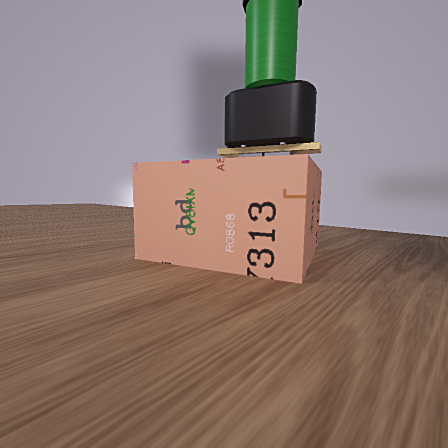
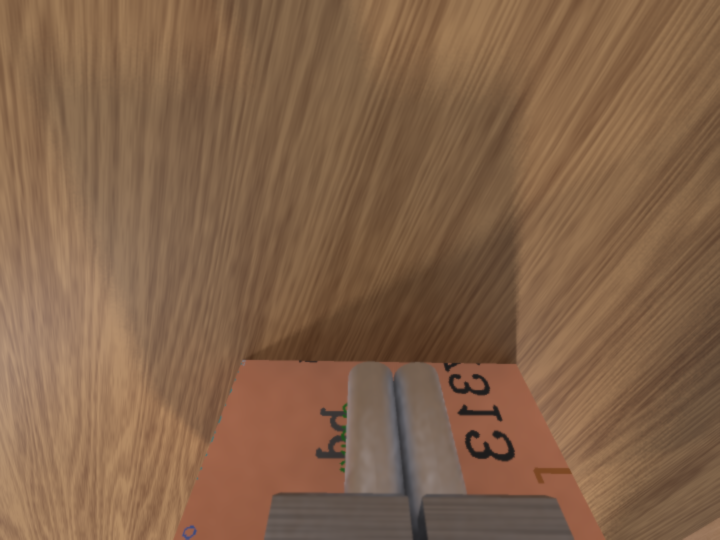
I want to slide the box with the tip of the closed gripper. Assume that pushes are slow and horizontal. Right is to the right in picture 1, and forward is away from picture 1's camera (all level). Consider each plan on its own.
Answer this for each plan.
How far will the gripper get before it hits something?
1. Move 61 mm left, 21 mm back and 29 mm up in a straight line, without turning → About 21 mm
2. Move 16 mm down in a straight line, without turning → All the way
